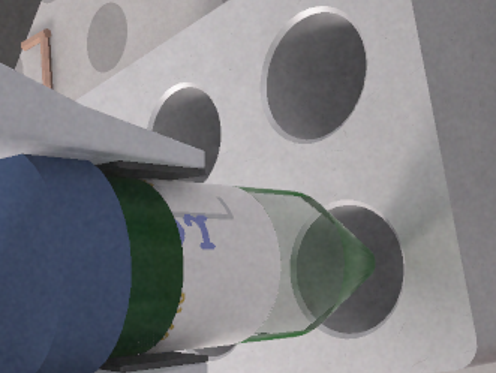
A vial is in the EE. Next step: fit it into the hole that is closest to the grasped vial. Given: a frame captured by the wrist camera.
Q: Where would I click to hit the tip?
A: (361, 263)
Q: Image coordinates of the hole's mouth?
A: (343, 269)
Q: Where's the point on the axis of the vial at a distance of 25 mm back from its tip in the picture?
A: (273, 264)
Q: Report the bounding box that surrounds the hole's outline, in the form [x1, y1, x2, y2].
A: [293, 205, 400, 334]
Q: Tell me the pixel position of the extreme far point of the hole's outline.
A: (293, 270)
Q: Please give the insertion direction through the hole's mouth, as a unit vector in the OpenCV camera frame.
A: [0.75, -0.02, 0.66]
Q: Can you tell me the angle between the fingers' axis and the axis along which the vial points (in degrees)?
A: 0
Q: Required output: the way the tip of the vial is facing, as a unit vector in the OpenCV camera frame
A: [0.75, -0.02, 0.66]
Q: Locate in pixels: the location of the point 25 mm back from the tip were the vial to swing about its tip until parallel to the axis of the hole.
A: (273, 264)
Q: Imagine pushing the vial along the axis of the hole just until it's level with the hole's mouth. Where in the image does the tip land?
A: (370, 262)
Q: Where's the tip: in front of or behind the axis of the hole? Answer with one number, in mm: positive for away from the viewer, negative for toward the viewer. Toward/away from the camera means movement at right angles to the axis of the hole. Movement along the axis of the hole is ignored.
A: -6.1
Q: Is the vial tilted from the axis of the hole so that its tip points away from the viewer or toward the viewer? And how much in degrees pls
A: 0 degrees
